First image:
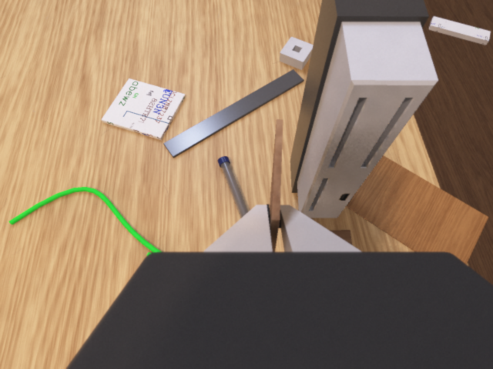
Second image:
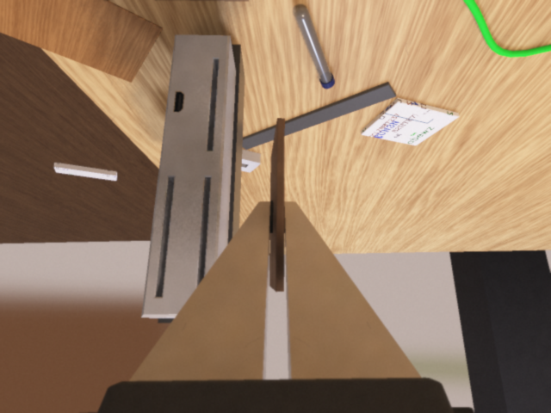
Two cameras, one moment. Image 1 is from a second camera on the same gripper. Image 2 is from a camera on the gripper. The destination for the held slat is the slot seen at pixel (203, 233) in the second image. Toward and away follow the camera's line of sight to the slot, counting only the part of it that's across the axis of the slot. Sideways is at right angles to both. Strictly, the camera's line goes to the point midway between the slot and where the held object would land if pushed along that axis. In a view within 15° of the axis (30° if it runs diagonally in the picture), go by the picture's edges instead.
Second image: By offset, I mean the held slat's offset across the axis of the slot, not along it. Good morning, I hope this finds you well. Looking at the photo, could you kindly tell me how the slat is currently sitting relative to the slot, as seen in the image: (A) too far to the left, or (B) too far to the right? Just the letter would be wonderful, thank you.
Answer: B
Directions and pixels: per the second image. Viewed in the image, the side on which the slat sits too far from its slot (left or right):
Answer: Right
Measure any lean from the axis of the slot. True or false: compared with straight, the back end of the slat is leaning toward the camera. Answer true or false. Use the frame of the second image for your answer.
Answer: true
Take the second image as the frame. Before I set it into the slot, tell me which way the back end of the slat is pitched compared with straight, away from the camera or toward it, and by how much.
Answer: Toward the camera by 9°
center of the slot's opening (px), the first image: [344, 139]
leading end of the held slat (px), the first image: [275, 162]
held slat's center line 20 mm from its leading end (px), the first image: [274, 193]
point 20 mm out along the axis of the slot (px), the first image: [349, 171]
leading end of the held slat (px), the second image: [272, 219]
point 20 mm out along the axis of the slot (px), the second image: [195, 223]
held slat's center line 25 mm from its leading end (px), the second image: [276, 212]
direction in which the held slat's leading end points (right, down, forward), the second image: [-0.10, 0.18, 0.98]
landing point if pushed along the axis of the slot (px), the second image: [273, 226]
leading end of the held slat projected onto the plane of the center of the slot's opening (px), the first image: [275, 142]
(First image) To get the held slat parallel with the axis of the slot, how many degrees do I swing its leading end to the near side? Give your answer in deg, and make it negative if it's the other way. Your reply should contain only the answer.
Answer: 9
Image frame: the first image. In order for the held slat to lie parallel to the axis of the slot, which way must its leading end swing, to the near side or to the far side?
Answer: near side
